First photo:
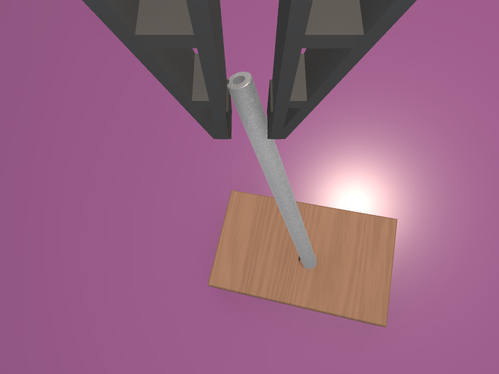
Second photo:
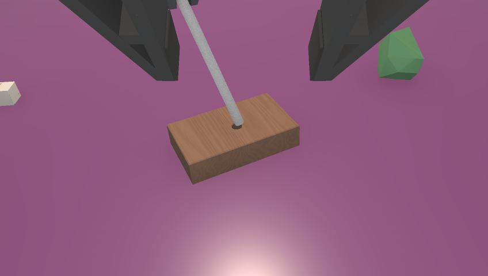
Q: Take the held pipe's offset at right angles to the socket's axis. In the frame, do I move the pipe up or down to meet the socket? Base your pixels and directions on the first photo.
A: up
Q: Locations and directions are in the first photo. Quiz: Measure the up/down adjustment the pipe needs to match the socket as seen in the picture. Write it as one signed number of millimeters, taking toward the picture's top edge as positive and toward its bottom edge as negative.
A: +2 mm
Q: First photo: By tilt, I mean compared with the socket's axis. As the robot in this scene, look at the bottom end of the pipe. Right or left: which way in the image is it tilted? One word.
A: right
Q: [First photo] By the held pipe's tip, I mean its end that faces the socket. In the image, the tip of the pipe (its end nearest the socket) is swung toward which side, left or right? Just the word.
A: right
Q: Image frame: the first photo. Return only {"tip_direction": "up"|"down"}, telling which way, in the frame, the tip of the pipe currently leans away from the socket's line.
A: {"tip_direction": "down"}
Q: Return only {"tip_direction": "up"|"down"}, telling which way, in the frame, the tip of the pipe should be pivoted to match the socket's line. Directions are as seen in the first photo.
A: {"tip_direction": "up"}
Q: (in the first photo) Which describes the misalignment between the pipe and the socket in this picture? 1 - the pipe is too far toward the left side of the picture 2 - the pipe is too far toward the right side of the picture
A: 2
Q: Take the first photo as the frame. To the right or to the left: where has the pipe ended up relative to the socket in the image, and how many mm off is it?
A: To the right, 2 mm
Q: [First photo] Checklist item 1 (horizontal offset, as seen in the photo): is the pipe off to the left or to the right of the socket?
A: Right
